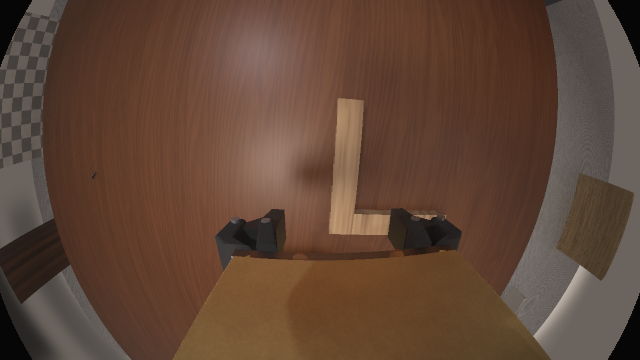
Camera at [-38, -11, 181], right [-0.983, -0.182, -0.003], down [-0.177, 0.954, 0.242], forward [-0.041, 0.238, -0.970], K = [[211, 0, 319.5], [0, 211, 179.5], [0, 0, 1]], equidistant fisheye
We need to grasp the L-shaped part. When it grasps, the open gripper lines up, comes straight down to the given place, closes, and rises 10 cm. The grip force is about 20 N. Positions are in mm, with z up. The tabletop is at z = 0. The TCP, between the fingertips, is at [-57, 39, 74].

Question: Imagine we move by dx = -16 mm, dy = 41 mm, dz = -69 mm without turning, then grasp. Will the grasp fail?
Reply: Yes

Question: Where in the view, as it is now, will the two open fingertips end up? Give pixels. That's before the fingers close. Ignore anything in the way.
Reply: [308, 233] and [371, 232]

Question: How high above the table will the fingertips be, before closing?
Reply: 5 mm

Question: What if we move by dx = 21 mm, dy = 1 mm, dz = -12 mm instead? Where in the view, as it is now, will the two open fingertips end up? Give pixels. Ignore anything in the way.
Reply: [256, 210] and [352, 211]

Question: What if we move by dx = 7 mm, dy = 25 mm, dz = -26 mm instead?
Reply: [278, 237] and [360, 237]

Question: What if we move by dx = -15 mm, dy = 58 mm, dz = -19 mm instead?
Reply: [299, 281] and [376, 279]

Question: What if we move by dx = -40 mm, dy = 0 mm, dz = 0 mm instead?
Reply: [353, 235] and [442, 229]
